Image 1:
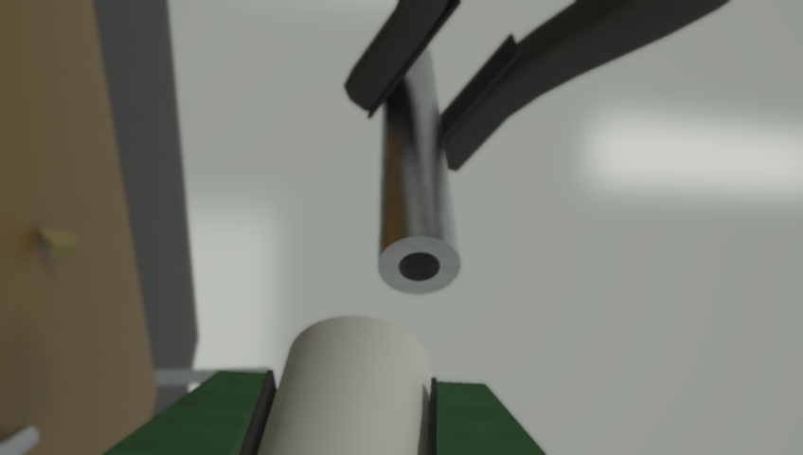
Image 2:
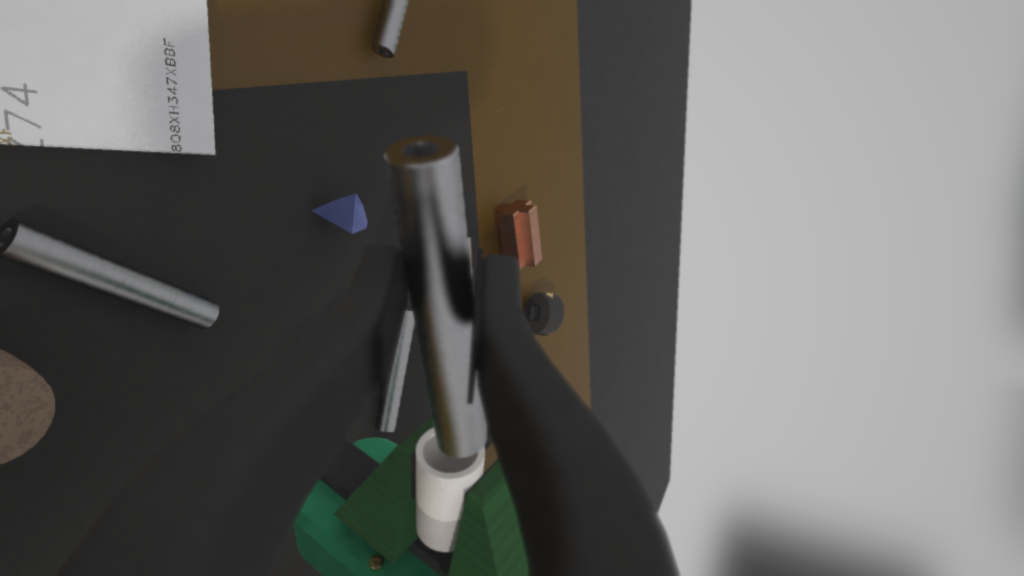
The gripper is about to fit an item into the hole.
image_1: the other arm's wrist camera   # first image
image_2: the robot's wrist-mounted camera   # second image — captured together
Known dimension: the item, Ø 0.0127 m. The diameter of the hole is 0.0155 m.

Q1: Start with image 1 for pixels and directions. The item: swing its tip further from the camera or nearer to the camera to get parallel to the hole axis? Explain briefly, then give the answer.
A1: Tip at [419, 267]
50 mm back along its center line: [410, 106]
If it were straight, that would be at [425, 130]
The difference has a component of 23.1 px nearer to the camera
At about 4.16 px/mm, that's 23.1 / 4.16 = 5.6 mm
Its back end leans asin(5.6 / 50) = 6° that way, so its tip points further from the camera
Answer: Nearer
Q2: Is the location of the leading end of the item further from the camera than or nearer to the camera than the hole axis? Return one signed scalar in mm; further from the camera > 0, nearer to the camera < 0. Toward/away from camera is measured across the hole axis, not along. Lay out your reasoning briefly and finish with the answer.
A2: Image 1: tip at [419, 267], hole at [359, 367]
Image 2: tip at [461, 436], hole at [450, 450]
Let g be the gap along the axis, d the offset away from image 1's camera, and s the offset to the right in image 1
s ≈ 7.1 mm
In image 1 it looks 15.9 mm out along the axis: 0.77 g - 0.64 d + 0.04 s = 15.9
In image 2 it looks 3.3 mm out along the axis: 0.64 g + 0.63 d - 0.43 s = 3.3
Solving: g = 15.5 mm, d = -5.7 mm
Answer: -5.7
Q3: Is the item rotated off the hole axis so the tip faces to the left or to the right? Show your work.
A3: Tip at [419, 267]
50 mm back along its center line: [410, 106]
If it were straight, that would be at [425, 130]
The difference has a component of 18.0 px to the left
At about 4.4 px/mm, that's 18.0 / 4.4 = 4.1 mm
Its back end leans asin(4.1 / 50) = 5° that way, so its tip points to the right
Answer: Right
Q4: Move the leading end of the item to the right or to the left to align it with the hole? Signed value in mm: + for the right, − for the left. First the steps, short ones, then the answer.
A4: Tip at [419, 267], hole at [359, 367]
Gap along the axis ≈ 15.6 mm
Pushed straight in, it lands at [415, 343]
Its miss has a component of 53.9 px to the right
Scale that way ≈ 7.61 px/mm
Offset = 53.9 / 7.61 = 7.1 mm
Answer: -7.1
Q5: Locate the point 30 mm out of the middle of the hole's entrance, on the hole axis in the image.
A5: [379, 237]
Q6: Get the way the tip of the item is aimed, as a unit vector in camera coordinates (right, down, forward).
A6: [0.02, 0.67, -0.74]
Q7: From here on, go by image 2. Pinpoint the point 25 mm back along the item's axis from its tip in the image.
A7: [451, 365]
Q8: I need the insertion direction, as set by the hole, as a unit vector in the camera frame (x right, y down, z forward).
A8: [-0.09, 0.82, 0.56]
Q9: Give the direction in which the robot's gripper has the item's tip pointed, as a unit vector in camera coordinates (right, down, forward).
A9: [0.04, 0.79, 0.61]
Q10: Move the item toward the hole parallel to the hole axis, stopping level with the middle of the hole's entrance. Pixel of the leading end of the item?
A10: [459, 476]
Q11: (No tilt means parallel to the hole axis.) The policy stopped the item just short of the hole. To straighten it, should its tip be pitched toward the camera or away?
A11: Its tip should be pitched toward the camera.
